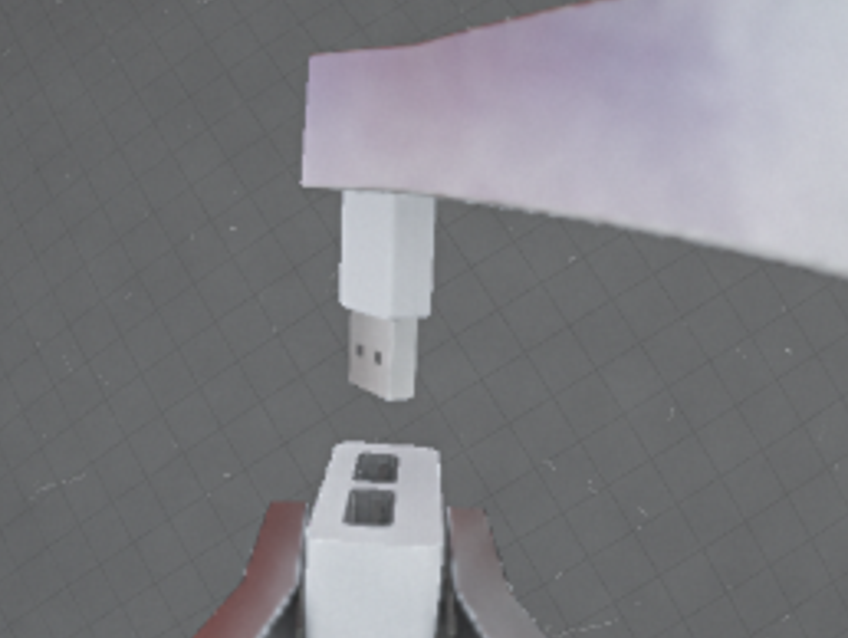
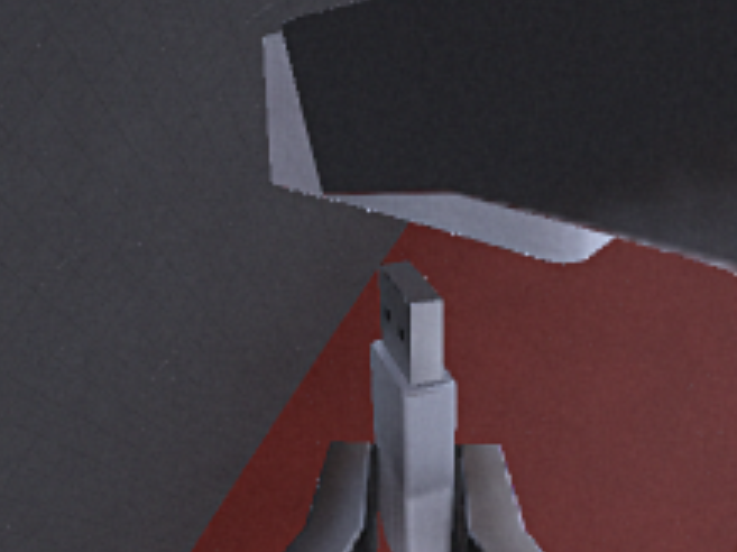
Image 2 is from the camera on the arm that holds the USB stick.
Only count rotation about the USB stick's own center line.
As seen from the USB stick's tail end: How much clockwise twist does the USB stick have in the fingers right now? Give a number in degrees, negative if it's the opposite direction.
+21
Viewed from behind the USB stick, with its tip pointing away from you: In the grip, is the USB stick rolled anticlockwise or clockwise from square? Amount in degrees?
21° clockwise
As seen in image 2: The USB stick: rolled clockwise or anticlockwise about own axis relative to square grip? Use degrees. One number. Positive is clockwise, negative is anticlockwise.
-21
